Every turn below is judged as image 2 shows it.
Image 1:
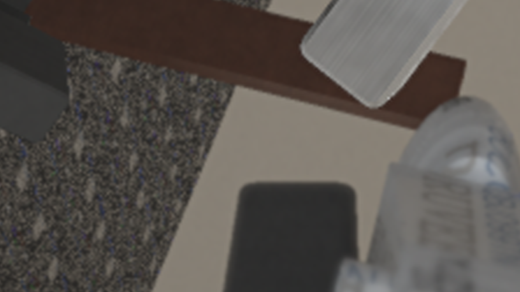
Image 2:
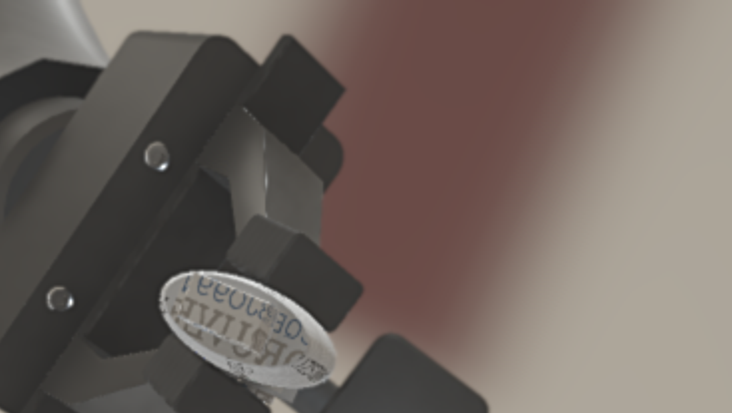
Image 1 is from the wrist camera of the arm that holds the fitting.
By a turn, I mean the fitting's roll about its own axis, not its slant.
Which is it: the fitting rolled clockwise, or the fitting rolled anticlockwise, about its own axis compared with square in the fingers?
Anticlockwise

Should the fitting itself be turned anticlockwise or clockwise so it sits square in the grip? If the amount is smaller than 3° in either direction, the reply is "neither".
Clockwise

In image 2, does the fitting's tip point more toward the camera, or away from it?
Toward
